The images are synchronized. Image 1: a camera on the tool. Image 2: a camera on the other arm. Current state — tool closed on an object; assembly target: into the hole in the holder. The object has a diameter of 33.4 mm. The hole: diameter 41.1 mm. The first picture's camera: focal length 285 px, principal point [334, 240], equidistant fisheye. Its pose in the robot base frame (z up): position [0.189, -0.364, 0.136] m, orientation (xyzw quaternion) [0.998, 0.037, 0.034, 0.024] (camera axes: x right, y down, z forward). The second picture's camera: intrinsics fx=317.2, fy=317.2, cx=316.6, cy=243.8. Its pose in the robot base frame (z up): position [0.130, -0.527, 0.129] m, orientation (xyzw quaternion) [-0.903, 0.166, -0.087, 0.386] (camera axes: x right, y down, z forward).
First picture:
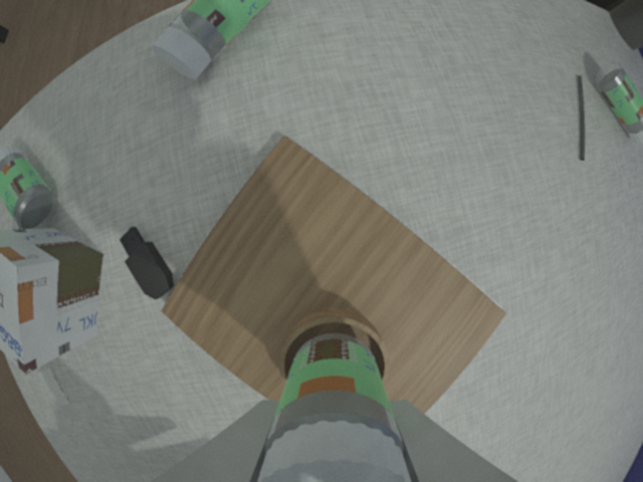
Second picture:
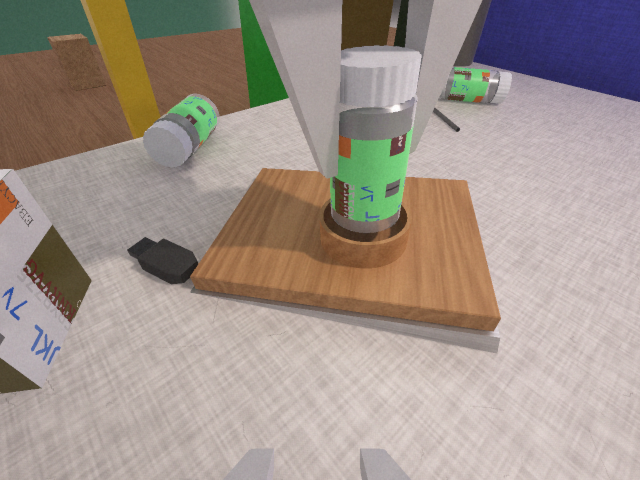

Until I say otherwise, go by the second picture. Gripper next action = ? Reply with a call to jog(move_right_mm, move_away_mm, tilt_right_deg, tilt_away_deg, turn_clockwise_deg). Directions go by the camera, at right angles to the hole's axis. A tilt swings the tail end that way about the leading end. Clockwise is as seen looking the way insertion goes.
jog(0.0, 0.0, 0, 0, 0)
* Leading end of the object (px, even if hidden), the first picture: [334, 369]
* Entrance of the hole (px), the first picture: [334, 369]
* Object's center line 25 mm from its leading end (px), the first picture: [334, 402]
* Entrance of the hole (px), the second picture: [364, 214]
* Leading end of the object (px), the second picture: [364, 214]
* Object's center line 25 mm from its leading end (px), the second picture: [367, 168]
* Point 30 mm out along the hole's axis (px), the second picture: [368, 158]
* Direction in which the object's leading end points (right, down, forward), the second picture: [0.05, 0.74, 0.67]
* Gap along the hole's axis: 0 mm
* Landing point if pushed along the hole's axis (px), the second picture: [364, 214]
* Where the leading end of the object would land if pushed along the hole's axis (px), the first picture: [334, 369]
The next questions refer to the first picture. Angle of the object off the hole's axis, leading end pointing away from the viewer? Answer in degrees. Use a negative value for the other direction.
0
